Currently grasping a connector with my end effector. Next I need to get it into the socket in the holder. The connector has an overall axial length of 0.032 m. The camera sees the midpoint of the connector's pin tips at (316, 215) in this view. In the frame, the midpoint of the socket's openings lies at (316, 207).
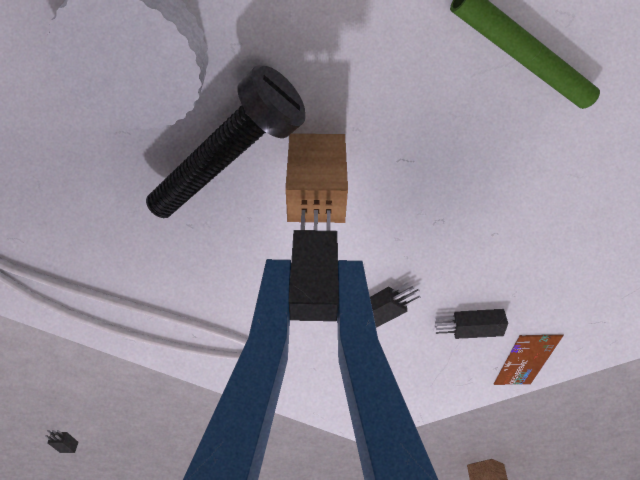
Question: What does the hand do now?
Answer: It's lined up and straight, so guide it straight in.
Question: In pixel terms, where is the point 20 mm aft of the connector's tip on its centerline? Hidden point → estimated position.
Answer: (314, 273)
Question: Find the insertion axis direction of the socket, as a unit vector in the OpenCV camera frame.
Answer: [0.00, -0.76, 0.65]
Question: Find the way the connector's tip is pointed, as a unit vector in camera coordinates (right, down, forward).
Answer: [0.01, -0.76, 0.65]
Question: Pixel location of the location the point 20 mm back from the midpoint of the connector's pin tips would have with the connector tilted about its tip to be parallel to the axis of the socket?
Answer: (315, 273)
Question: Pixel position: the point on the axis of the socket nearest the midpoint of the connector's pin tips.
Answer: (316, 215)
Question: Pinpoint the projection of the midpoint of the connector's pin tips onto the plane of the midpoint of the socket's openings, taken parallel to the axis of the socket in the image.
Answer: (316, 207)
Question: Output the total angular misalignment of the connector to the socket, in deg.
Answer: 1
